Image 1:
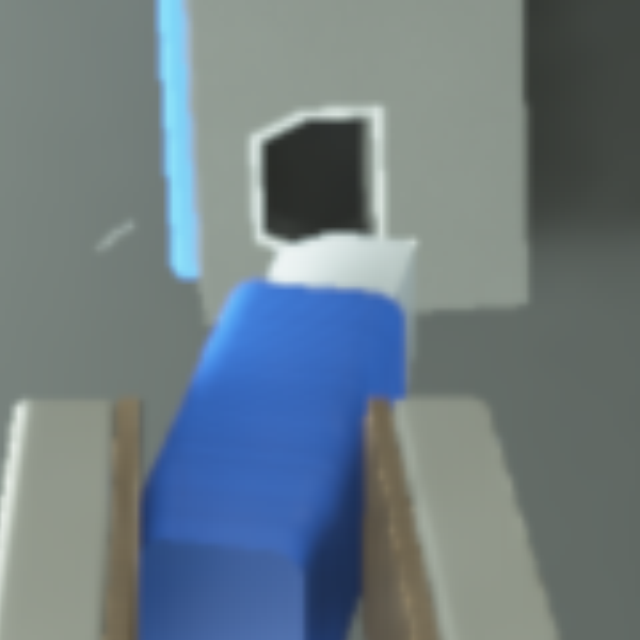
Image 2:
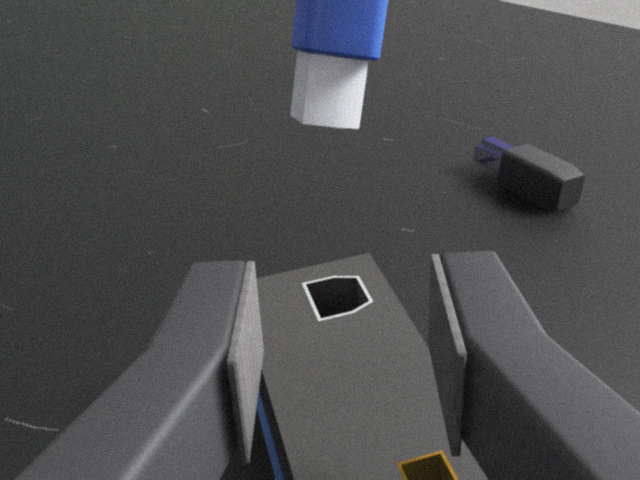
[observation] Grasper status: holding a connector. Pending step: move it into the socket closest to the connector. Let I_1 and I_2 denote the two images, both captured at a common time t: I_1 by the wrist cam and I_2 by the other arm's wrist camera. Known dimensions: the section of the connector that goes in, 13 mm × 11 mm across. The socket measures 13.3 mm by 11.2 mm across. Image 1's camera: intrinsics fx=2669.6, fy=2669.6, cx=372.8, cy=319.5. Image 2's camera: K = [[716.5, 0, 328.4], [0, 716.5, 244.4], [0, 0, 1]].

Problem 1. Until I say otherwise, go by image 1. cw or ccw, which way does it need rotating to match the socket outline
ccw
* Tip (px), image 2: (324, 123)

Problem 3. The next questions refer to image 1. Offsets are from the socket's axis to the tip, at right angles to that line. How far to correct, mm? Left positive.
-1 mm

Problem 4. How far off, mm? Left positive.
1 mm
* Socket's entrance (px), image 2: (338, 295)
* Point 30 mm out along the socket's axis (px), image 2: (325, 169)
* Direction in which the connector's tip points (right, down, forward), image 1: [0.17, -0.47, 0.87]
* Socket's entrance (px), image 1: (318, 185)
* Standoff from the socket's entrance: 39 mm
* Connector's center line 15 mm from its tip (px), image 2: (335, 41)
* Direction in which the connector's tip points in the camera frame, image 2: [-0.13, 0.96, 0.27]

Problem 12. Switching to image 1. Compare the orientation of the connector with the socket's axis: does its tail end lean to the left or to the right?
Left

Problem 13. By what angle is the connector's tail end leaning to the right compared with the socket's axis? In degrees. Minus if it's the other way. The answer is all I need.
-16
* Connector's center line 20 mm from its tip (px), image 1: (300, 426)
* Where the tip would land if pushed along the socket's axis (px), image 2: (340, 290)

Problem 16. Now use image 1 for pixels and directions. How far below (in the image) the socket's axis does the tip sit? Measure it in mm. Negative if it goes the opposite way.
1

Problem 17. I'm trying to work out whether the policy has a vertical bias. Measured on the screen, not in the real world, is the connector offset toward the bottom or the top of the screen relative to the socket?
Bottom
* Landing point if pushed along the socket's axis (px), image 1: (308, 200)
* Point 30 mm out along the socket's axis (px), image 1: (348, 261)
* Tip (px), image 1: (347, 304)

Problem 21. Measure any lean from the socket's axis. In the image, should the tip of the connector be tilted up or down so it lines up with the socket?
down

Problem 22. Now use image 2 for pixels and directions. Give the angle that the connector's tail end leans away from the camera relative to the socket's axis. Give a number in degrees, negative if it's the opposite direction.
16

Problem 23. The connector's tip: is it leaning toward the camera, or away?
toward
